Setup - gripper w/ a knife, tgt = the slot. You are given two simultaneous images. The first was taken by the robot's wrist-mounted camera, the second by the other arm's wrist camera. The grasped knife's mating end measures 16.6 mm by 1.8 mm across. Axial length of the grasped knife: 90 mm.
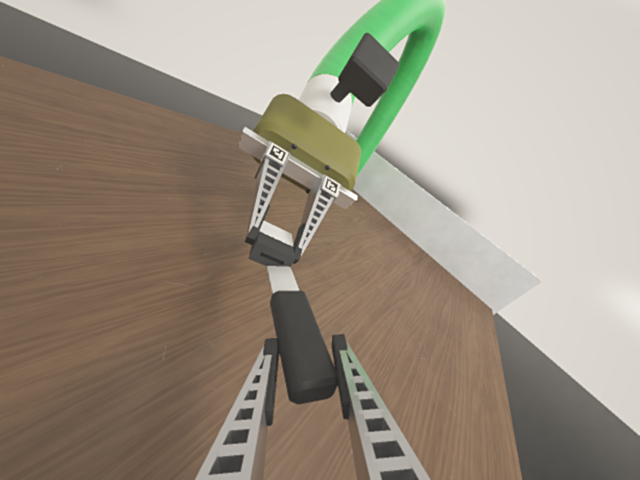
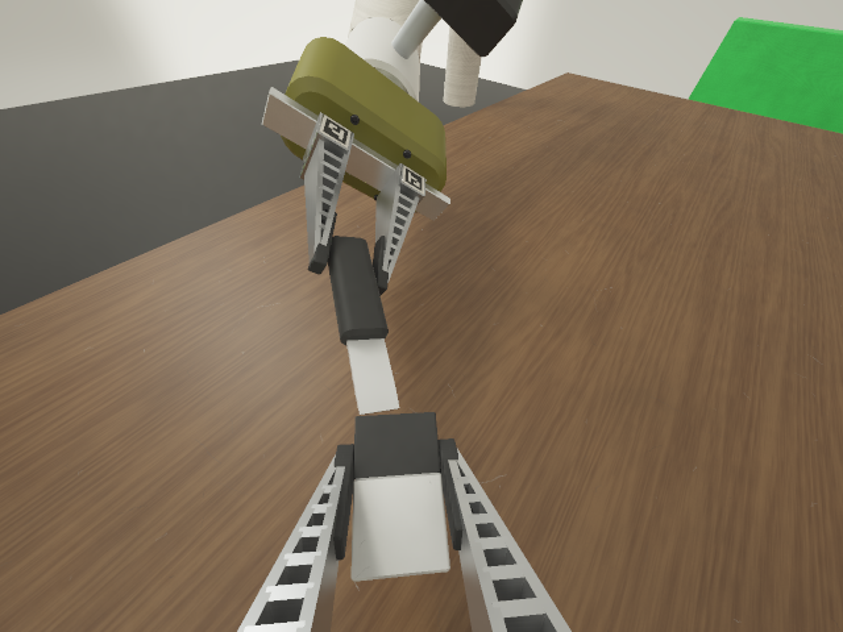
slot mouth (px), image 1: [272, 258]
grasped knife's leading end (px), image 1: [278, 266]
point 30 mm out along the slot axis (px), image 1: [271, 282]
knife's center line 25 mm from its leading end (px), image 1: [285, 289]
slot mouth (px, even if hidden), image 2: [395, 418]
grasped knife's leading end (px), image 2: [380, 411]
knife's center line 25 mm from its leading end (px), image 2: [368, 355]
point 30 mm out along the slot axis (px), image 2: [393, 347]
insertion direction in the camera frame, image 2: [0.07, 0.88, -0.47]
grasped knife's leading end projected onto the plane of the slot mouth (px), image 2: [380, 420]
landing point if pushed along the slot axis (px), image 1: [278, 264]
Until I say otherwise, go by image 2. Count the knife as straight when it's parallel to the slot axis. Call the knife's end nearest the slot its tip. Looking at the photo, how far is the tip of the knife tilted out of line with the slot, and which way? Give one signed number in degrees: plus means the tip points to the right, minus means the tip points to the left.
11°
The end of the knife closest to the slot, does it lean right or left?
It leans right.
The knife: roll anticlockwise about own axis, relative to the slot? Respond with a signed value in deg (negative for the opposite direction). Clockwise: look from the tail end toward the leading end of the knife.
17
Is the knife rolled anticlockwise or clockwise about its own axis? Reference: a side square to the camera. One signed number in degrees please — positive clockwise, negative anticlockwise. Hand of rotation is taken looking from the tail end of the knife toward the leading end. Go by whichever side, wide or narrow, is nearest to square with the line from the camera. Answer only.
-17
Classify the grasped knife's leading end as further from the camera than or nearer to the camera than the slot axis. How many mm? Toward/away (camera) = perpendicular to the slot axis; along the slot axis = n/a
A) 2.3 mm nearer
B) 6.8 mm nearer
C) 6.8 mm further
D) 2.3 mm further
D
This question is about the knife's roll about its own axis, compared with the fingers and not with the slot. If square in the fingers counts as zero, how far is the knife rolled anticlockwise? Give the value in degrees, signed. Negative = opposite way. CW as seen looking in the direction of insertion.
-15
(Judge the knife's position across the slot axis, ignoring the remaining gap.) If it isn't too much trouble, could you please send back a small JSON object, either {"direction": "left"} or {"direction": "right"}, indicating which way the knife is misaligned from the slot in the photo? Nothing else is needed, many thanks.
{"direction": "left"}
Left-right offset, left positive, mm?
6.0 mm
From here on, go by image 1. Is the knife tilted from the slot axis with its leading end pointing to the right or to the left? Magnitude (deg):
9 degrees left
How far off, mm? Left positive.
-4.5 mm
